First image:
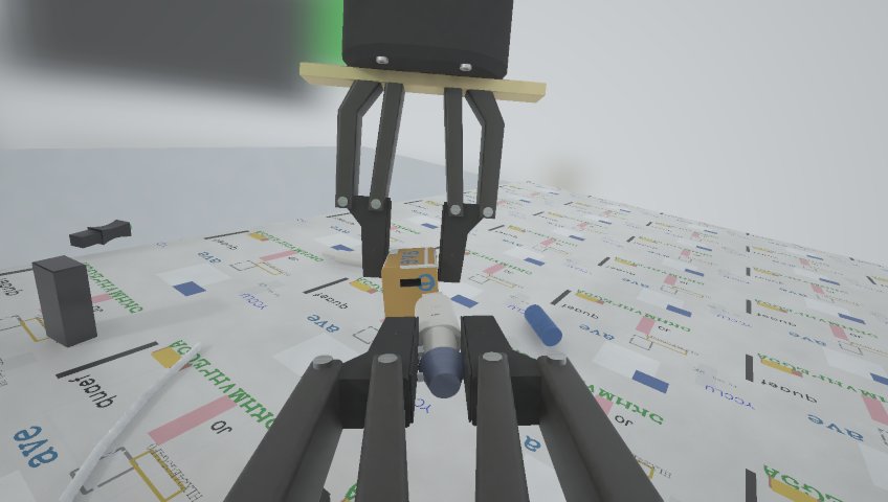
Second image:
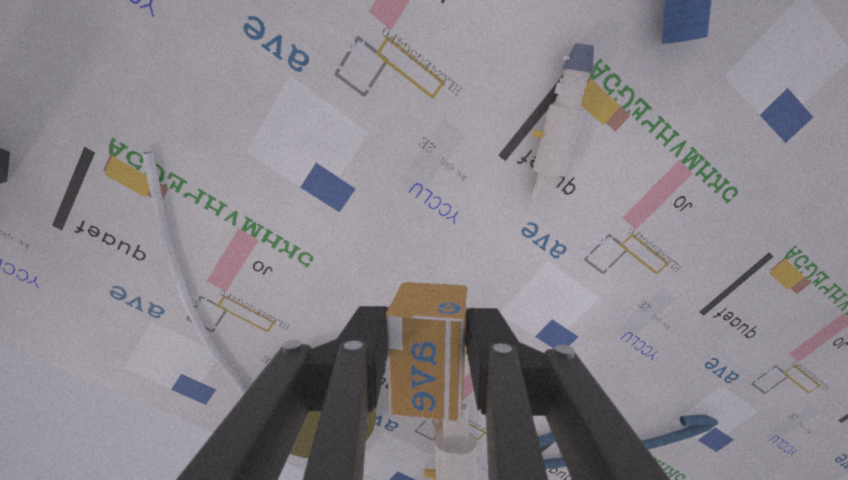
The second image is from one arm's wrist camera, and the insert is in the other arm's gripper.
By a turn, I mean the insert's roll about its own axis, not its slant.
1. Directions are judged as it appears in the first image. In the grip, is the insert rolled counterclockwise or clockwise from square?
counterclockwise
